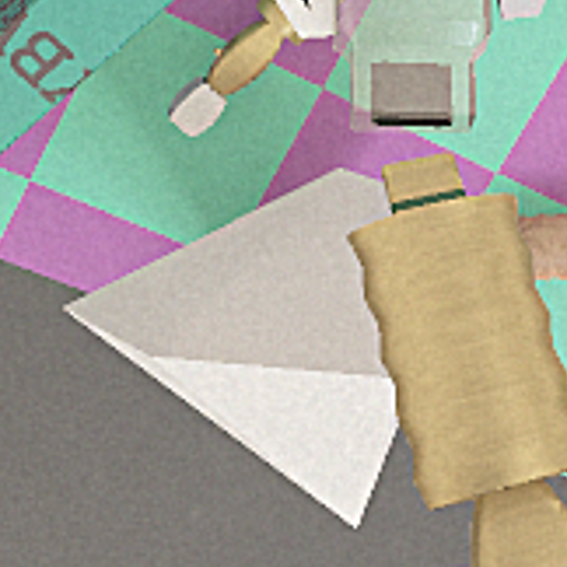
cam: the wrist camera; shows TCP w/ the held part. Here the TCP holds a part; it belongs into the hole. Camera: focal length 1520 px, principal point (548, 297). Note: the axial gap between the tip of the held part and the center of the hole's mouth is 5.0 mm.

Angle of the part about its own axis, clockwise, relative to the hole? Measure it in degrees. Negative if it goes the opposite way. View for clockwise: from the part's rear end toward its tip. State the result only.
5
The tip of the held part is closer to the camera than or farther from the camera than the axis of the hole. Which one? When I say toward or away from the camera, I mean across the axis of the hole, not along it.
closer
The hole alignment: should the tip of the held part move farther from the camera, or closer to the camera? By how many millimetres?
farther, 5.2 mm
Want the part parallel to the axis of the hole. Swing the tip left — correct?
no
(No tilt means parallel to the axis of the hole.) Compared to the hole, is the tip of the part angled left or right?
Left.
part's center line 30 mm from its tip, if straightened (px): (420, 532)
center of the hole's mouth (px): (412, 122)
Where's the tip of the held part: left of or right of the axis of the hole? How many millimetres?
right, 0.4 mm
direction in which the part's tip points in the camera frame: [-0.28, -0.95, 0.15]
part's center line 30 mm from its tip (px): (517, 518)
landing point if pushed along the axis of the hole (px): (416, 102)
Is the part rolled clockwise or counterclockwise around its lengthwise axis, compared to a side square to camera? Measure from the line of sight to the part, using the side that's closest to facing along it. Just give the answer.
clockwise
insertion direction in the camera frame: [-0.03, -0.98, 0.20]
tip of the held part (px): (416, 160)
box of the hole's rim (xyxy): [371, 117, 452, 126]
